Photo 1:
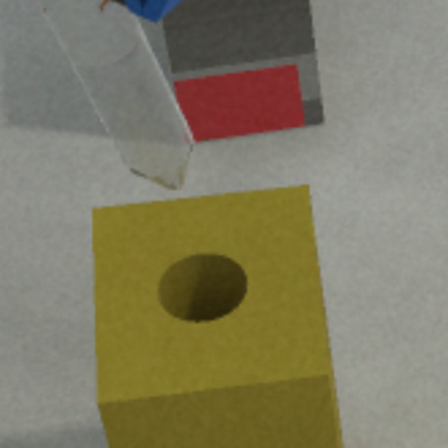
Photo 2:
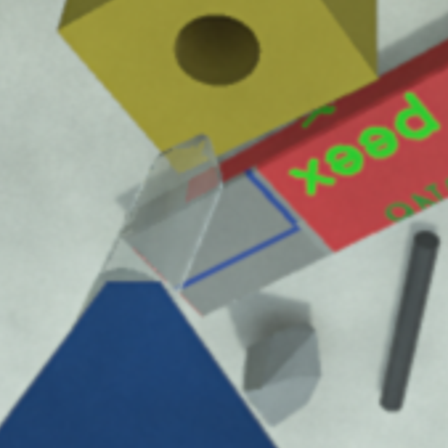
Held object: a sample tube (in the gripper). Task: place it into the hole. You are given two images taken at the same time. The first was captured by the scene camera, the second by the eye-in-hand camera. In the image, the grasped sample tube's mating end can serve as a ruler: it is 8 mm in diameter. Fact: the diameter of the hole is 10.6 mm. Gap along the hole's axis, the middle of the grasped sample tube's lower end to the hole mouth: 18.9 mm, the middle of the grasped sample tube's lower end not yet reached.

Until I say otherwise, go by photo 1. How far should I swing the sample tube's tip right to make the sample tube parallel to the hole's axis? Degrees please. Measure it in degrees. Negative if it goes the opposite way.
-9
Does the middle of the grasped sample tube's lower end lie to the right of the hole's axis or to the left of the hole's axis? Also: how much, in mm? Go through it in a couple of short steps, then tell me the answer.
Tip at (175, 183), hole at (202, 287)
Gap along the axis ≈ 18.9 mm
Pushed straight in, it lands at (196, 285)
Its miss has a component of 6.2 px left
Scale that way ≈ 8.61 px/mm
Offset = 6.2 / 8.61 = 0.7 mm
Answer: 0.7 mm left
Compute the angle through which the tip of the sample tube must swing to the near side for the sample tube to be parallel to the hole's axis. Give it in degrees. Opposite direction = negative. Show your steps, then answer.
If it were straight, the sample tube would be seen about 42° from end-on
It's seen about 38° from end-on
Its rear end leans 42 - 38 = 4° to the near side, so its tip points to the far side
Answer: +4
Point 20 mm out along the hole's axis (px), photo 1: (181, 178)
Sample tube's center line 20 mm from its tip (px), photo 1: (123, 79)
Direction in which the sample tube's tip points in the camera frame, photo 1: [0.04, 0.54, 0.84]
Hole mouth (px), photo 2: (217, 50)
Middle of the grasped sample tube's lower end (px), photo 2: (202, 141)
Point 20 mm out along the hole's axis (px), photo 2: (202, 154)
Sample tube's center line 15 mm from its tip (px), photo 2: (166, 222)
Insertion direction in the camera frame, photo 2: [0.11, -0.66, 0.74]
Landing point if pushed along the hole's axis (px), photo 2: (216, 45)
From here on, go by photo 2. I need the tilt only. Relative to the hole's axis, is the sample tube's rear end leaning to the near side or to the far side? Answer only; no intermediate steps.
Near side
